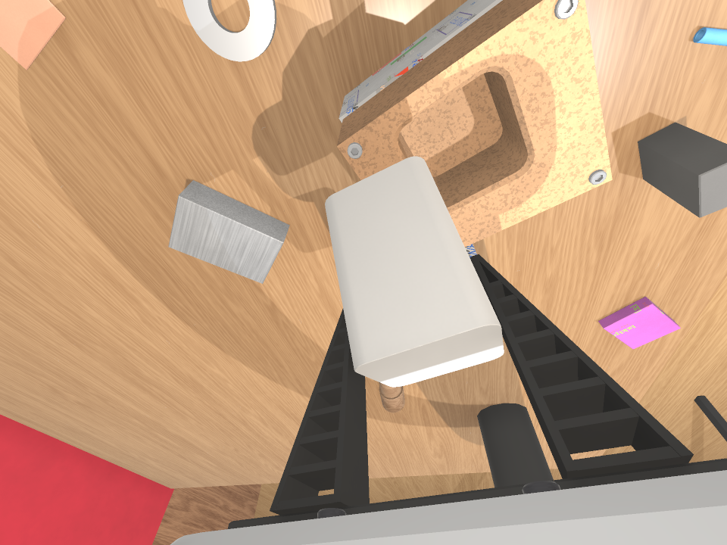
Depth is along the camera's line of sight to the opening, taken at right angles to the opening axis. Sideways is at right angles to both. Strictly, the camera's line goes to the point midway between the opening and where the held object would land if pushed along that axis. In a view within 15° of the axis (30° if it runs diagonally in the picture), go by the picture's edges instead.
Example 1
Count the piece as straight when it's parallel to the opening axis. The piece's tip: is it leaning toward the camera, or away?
toward

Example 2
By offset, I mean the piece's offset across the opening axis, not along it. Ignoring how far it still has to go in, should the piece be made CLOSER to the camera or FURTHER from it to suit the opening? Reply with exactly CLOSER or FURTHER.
CLOSER

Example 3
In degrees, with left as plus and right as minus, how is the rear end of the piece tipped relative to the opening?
-5°

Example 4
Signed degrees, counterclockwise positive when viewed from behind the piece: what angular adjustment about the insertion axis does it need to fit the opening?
+9

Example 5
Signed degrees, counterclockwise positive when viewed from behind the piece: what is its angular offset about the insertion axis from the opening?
-9

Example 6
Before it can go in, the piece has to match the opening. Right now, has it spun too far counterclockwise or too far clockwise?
clockwise

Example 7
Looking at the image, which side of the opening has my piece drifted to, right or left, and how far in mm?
Left, 37.2 mm

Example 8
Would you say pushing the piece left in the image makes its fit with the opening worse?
Yes

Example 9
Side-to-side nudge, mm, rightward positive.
37.2 mm
